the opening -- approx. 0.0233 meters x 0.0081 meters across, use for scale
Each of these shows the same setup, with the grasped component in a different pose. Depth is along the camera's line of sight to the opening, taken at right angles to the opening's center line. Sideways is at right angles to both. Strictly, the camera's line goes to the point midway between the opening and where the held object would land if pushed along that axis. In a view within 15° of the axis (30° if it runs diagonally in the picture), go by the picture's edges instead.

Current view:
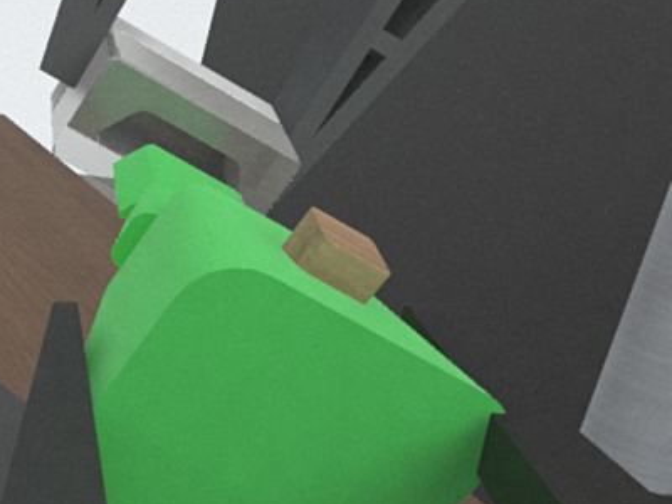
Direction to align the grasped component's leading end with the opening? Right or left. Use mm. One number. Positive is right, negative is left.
0
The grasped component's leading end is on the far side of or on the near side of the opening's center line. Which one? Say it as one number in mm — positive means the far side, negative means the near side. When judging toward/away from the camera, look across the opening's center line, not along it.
1
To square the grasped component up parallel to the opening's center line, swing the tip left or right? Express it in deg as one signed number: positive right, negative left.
0
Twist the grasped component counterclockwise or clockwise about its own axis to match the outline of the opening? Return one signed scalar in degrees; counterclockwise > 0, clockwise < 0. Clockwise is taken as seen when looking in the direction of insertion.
0

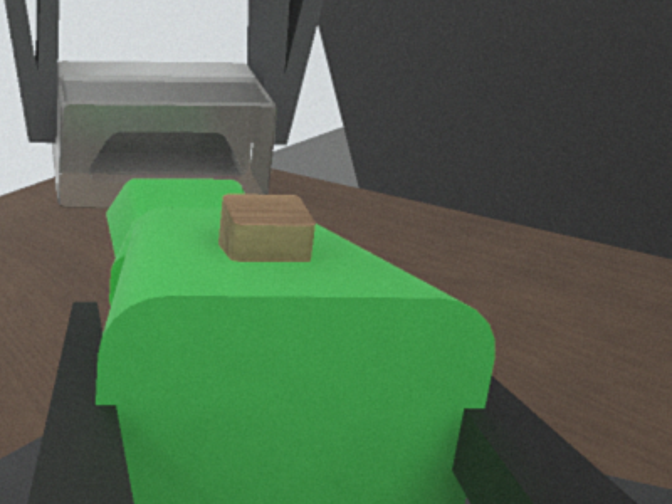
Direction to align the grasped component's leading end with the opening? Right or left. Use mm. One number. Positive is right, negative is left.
0
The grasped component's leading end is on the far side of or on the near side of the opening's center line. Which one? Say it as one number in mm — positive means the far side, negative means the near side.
0
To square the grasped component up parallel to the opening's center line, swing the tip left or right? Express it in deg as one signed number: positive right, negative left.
0
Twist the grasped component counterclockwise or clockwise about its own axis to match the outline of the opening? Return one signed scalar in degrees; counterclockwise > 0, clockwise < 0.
0

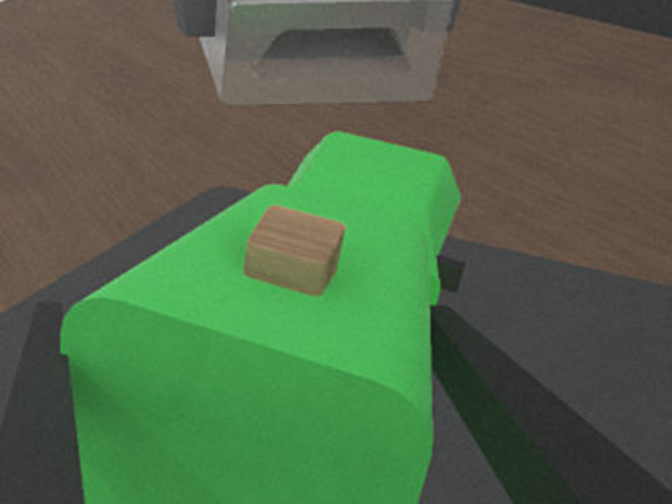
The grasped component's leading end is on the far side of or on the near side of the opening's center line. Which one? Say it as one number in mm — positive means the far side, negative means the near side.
4
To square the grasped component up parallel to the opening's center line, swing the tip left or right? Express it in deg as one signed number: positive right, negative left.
-24
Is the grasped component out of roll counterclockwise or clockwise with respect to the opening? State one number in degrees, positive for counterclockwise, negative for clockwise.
-1

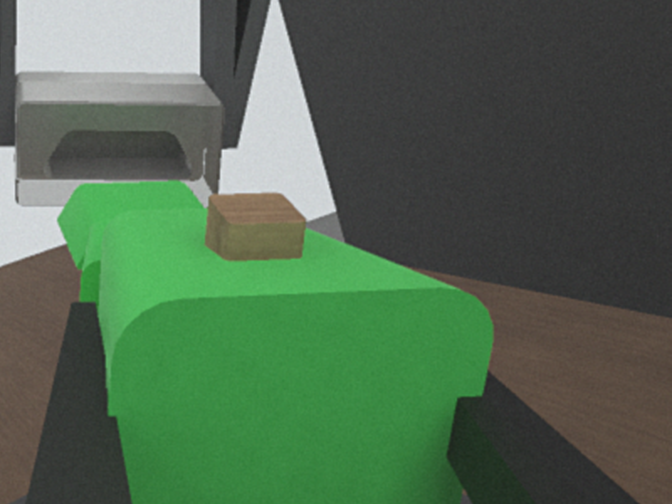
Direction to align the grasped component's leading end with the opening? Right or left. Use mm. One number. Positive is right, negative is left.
1
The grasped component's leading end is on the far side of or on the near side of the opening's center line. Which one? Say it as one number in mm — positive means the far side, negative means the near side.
0
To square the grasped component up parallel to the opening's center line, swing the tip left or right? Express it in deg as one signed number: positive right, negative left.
5
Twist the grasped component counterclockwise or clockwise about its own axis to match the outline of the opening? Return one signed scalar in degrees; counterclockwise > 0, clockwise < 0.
0
